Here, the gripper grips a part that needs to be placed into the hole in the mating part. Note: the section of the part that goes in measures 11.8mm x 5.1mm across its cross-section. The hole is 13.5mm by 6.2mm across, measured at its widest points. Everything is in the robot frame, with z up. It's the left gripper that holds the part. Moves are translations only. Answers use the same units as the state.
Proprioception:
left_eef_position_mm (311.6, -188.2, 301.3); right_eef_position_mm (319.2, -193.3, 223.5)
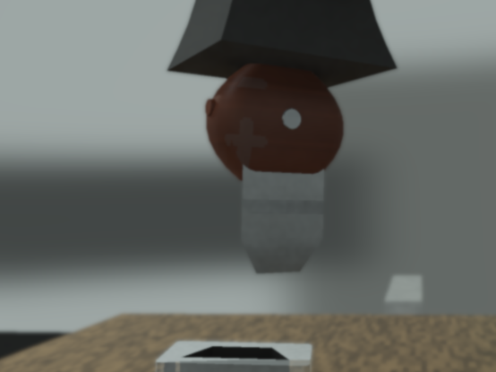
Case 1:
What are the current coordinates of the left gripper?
(311.6, -188.2, 301.3)
